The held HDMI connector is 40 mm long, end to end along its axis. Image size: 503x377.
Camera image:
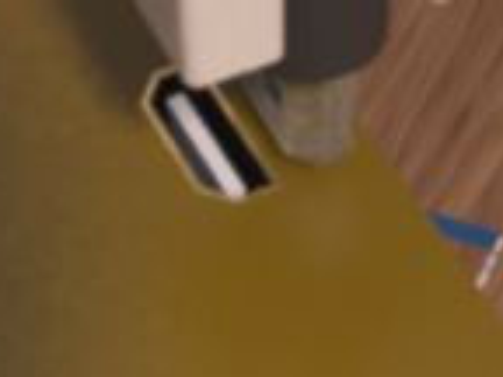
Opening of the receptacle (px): (203,133)
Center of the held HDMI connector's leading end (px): (283,102)
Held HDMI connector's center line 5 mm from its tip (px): (283,43)
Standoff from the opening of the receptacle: 1.5 mm
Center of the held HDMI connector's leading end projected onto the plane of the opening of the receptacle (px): (284,119)
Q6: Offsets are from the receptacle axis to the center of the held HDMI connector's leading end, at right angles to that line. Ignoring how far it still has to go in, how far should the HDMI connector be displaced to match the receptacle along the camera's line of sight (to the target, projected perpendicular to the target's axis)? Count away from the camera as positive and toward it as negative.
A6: -1.0 mm
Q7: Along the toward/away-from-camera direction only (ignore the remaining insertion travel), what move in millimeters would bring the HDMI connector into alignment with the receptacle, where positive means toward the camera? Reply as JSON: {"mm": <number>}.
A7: {"mm": 1.0}
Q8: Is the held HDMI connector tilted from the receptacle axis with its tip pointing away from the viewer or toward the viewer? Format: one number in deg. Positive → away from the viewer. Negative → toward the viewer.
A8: 2
